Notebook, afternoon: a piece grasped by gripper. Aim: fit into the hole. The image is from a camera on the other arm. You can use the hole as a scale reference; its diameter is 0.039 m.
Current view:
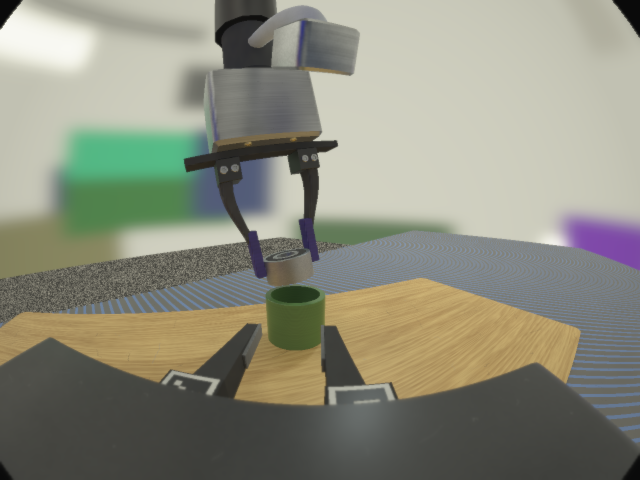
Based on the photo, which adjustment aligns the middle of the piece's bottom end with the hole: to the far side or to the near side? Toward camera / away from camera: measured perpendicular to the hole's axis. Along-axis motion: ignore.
Near side
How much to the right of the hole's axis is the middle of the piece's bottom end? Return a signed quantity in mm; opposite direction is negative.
-3.5
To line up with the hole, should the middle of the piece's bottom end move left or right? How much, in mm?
3.5 mm right
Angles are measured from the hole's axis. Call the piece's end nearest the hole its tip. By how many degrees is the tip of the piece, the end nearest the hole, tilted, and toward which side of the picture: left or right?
11.7° to the right
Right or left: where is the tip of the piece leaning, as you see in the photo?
right
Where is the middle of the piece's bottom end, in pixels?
x=290, y=276
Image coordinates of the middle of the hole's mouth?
x=295, y=293
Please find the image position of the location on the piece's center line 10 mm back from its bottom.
x=288, y=264
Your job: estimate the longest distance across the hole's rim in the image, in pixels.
49
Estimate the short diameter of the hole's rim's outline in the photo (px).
17
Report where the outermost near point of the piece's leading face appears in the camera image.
x=290, y=284
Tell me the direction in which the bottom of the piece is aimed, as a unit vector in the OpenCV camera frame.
[0.19, 0.96, 0.19]
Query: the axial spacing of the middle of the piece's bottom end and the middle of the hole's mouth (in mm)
11.4
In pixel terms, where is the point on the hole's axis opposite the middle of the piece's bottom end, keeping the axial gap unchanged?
x=295, y=279
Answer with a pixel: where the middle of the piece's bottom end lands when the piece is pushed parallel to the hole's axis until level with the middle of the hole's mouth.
x=291, y=290
